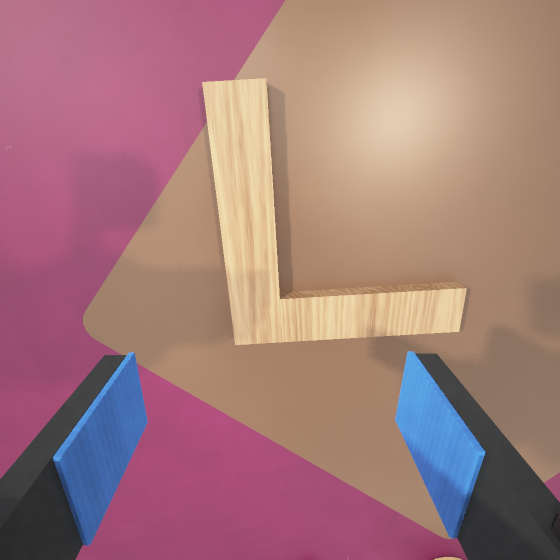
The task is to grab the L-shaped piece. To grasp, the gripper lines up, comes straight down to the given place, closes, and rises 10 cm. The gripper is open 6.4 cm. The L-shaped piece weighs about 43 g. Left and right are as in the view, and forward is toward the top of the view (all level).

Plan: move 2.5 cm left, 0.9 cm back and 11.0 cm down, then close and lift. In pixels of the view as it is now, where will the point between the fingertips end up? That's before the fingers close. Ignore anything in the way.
[229, 271]

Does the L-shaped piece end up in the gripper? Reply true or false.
true
